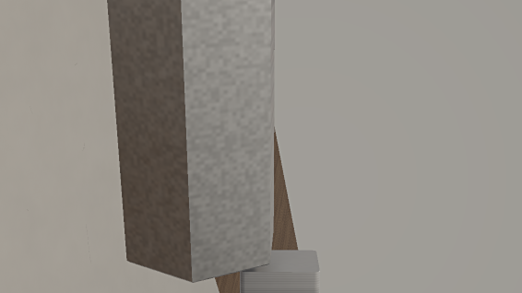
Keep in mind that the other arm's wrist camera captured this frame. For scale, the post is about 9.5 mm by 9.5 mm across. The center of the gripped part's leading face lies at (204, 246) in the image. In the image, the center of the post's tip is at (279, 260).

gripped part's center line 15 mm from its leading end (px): (200, 129)
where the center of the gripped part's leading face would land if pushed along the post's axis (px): (204, 260)

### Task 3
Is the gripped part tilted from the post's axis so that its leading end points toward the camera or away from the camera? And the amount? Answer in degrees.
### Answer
10° away
